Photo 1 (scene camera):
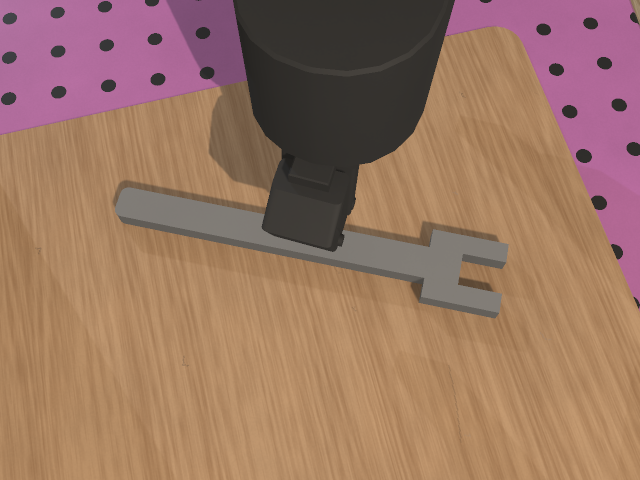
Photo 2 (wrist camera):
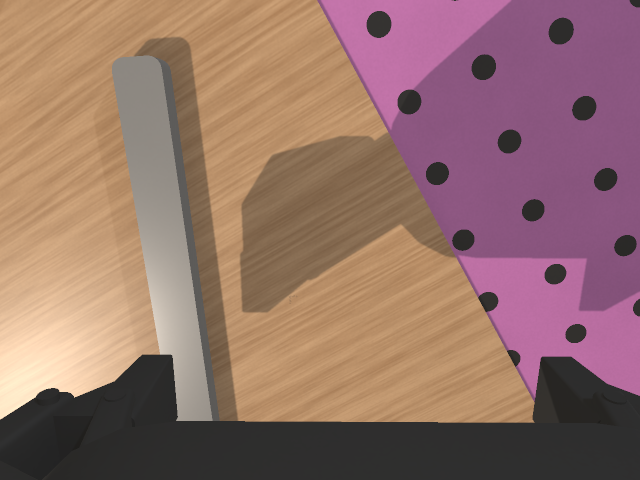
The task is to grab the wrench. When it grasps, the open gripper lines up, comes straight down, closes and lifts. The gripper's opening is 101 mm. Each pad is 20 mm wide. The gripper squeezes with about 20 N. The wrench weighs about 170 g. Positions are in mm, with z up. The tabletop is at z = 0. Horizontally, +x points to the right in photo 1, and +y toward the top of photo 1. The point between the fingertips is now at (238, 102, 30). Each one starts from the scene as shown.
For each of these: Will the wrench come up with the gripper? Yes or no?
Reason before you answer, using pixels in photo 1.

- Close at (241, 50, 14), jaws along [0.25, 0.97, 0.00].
Open fingertips: (333, 348) and (390, 129)
Their height above the table: 14 mm
Way in: clear.
Between the pads: nothing. They close 5 mm short of it.
Answer: No

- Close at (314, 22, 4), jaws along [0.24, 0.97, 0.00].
Open fingertips: (526, 425) and (559, 195)
Their height above the table: 4 mm
Way in: clear.
Between the pads: nothing. They close 8 mm to the side of it.
Answer: No

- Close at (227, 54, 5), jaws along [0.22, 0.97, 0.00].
Open fingertips: (303, 345) and (355, 131)
Their height above the table: 5 mm
Way in: clear.
The fingers overlap it by 3 mm from their tips.
Width at the pads: 13 mm
Once gripped, the pads press on it head-on.
Weight: about 170 g
Center of mass: (324, 245), 2 mm horizontally from the middle of where it's gripped
The pads can hold that.
Answer: Yes
